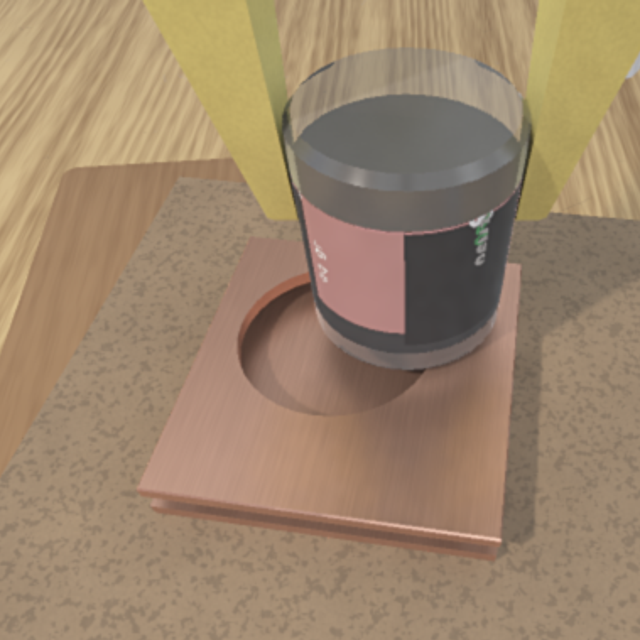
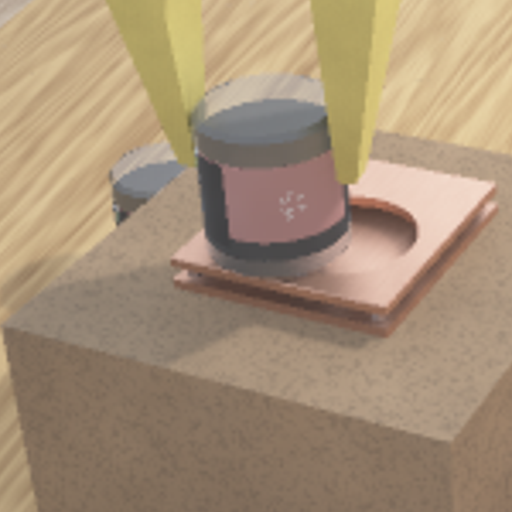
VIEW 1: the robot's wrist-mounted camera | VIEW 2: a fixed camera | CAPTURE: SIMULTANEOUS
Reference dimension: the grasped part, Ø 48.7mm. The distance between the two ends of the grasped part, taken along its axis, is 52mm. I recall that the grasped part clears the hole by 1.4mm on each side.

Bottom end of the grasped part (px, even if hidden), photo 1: (407, 304)
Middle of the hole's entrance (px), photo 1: (336, 335)
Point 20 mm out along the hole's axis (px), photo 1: (327, 274)
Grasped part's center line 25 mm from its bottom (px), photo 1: (406, 224)
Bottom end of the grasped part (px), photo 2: (279, 243)
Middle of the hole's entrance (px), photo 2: (342, 234)
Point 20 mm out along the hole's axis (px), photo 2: (338, 181)
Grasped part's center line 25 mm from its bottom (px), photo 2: (273, 178)
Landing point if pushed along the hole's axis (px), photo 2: (279, 244)
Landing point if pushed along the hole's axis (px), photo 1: (407, 304)
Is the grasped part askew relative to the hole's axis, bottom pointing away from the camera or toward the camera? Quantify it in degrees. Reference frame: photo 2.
0°
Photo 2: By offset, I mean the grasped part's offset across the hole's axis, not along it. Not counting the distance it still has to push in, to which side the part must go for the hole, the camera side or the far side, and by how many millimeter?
To the far side, 3 mm.
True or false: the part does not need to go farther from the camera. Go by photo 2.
False
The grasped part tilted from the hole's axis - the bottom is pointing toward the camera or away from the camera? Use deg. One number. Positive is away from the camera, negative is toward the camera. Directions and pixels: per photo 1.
0
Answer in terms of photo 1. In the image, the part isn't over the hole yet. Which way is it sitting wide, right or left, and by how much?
Right, 19 mm
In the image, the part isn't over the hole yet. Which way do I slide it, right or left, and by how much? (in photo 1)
Left, 19 mm
